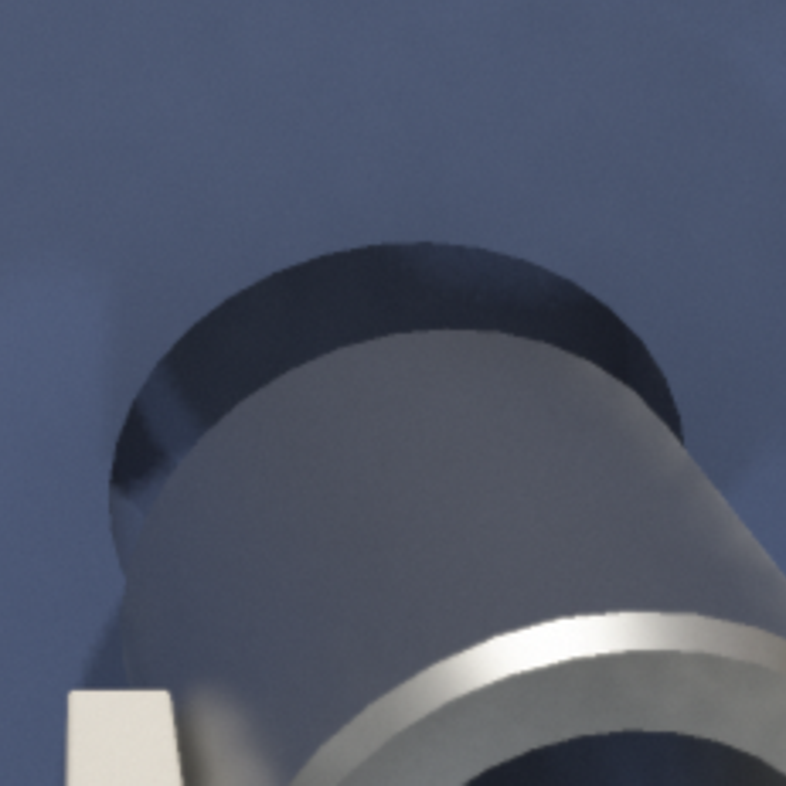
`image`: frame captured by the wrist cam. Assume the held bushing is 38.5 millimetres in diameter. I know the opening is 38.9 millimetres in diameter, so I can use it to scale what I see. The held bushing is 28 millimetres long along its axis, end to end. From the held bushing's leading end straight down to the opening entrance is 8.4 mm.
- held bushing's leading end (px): (419, 602)
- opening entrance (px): (396, 493)
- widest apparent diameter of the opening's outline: 578 px
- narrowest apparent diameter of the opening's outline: 473 px
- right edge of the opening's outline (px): (679, 416)
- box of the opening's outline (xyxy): [109, 243, 685, 721]
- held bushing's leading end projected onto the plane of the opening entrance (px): (390, 512)
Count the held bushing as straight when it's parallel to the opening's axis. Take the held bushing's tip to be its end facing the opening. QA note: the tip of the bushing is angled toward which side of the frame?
Left
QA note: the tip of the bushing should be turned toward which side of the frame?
Right
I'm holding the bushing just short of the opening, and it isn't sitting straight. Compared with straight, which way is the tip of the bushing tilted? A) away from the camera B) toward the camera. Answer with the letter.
A
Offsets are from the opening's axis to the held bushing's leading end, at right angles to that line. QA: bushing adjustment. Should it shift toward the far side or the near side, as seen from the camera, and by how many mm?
Near side, 1 mm
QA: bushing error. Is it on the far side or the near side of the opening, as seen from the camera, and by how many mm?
Far side, 1 mm
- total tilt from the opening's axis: 7°
